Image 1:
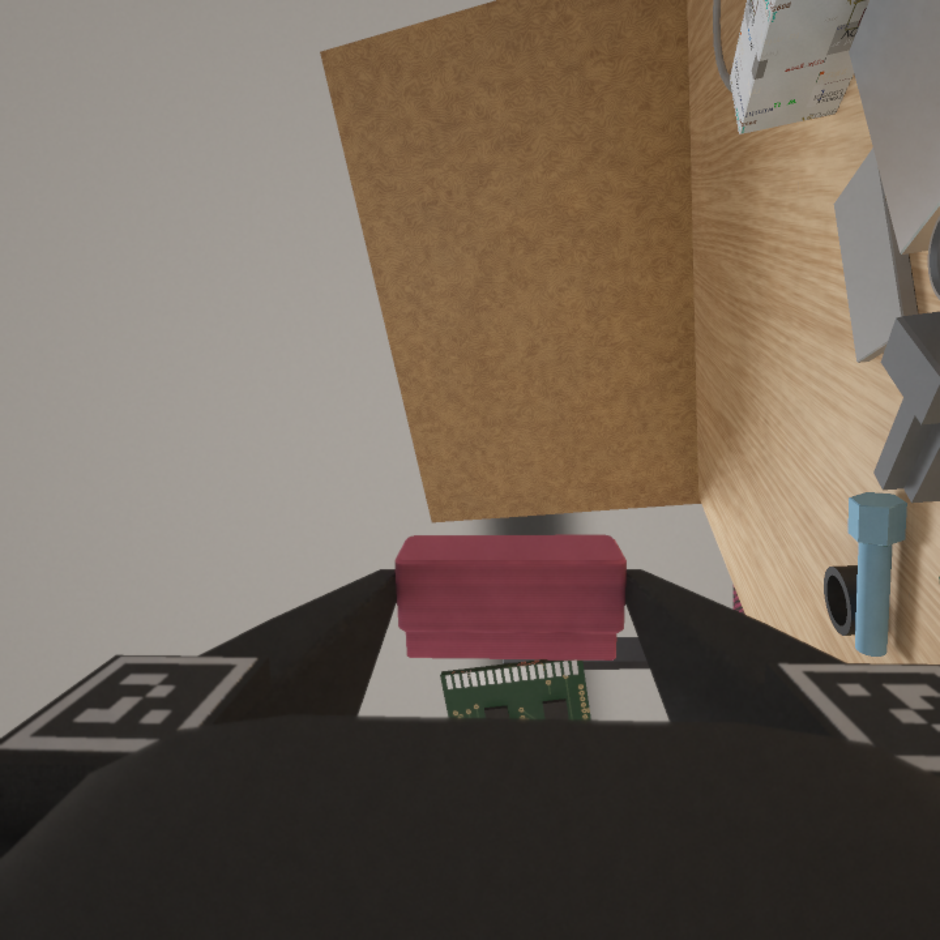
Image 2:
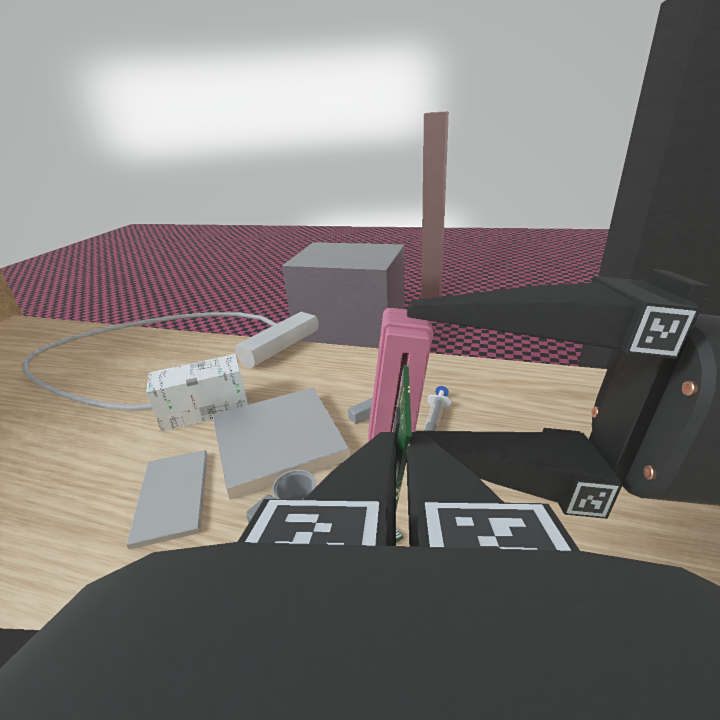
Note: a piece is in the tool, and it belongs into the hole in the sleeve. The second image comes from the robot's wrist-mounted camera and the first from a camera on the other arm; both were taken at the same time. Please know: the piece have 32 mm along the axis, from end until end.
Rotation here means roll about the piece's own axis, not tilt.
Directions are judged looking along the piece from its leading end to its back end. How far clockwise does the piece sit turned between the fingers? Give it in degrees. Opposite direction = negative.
-9
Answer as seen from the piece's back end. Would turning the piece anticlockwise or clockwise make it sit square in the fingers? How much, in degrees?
anticlockwise, 9°
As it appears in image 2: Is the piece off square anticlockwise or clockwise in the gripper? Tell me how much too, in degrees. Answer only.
clockwise, 9°
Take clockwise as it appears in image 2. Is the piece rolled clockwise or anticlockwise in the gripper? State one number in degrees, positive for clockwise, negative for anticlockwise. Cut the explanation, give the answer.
9
